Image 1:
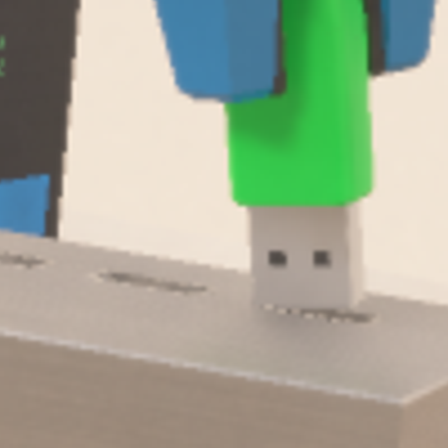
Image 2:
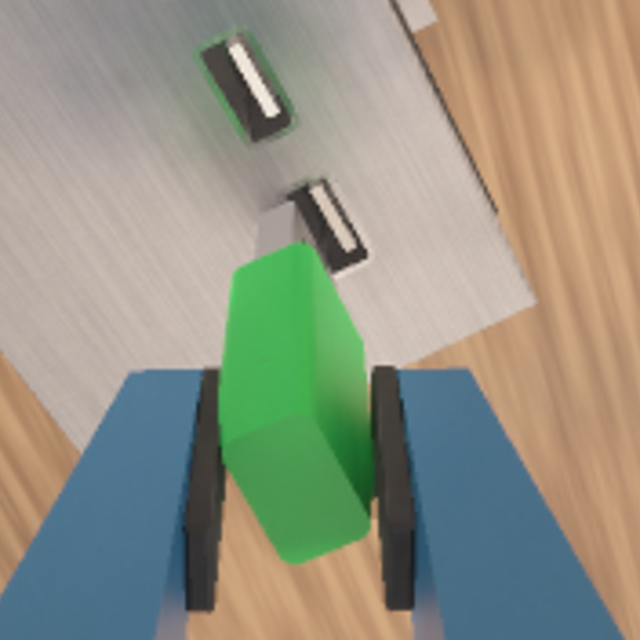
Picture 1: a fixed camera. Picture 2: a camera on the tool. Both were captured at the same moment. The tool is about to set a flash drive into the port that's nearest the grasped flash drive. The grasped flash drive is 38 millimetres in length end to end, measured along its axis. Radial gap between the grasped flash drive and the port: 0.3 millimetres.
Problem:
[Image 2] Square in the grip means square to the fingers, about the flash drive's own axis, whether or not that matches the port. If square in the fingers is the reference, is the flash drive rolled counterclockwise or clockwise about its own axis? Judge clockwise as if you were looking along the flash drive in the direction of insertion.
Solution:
counterclockwise
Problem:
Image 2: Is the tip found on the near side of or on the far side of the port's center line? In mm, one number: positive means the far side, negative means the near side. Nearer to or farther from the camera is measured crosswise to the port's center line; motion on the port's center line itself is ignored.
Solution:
+1.2
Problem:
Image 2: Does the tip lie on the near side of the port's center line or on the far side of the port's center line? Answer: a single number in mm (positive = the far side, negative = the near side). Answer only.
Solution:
+1.2
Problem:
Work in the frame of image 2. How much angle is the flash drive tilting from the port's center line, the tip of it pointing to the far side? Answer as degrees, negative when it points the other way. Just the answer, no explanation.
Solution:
+8
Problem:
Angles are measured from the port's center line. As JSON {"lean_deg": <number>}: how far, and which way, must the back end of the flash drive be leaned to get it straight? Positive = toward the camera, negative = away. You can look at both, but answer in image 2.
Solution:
{"lean_deg": -8}
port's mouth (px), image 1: (318, 311)
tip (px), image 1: (309, 304)
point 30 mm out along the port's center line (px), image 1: (347, 48)
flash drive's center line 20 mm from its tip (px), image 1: (299, 128)
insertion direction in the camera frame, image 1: [-0.11, 0.97, 0.20]
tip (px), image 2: (298, 250)
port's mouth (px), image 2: (327, 226)
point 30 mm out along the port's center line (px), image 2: (375, 424)
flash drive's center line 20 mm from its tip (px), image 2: (297, 357)
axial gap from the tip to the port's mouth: 1.4 mm
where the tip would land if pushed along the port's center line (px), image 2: (296, 242)
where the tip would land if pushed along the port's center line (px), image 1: (308, 316)
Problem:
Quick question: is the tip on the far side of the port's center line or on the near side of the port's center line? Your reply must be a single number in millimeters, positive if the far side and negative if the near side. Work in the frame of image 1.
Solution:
-3.8
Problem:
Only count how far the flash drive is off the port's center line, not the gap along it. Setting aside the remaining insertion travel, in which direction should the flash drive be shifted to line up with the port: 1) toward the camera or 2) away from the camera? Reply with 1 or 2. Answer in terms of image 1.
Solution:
2
